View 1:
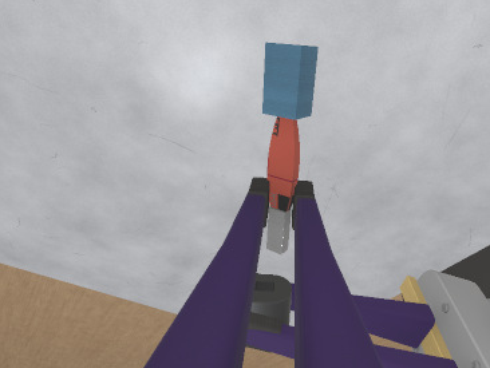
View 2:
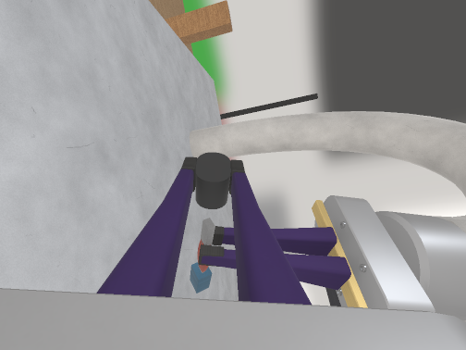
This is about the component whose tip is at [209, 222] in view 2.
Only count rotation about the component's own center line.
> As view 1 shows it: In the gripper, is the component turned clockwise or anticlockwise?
Clockwise
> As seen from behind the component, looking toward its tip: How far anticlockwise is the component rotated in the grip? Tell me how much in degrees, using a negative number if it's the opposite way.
-31
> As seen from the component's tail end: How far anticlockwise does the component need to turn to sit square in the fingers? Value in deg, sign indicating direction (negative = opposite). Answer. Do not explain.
+31
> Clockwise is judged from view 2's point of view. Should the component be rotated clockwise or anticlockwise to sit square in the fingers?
Clockwise
